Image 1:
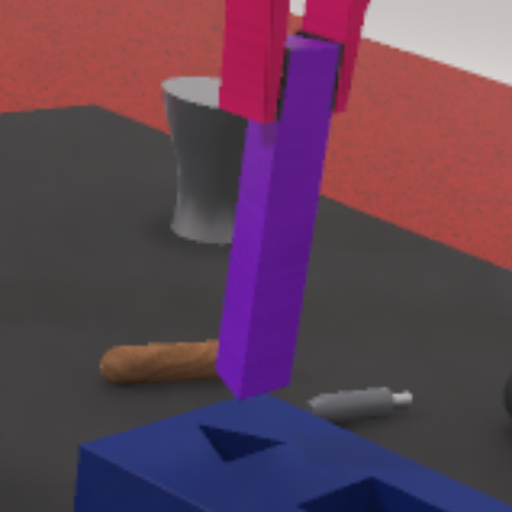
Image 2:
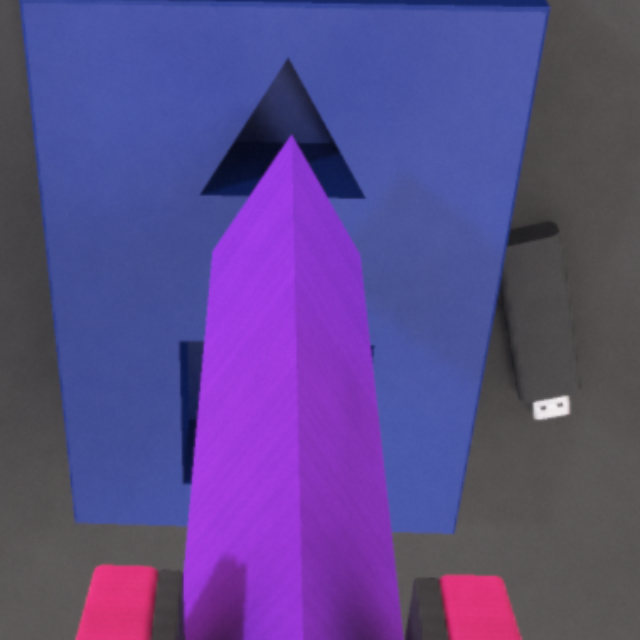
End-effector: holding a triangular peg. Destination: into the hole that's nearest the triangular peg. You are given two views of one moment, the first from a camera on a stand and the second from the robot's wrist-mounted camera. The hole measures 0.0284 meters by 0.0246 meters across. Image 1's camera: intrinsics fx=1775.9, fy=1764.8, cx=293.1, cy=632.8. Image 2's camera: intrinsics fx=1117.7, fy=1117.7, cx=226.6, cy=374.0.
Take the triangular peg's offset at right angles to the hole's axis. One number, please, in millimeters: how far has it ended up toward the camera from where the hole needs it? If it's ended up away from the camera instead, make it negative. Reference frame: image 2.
-1.0 mm
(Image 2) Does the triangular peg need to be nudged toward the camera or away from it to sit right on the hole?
Toward it
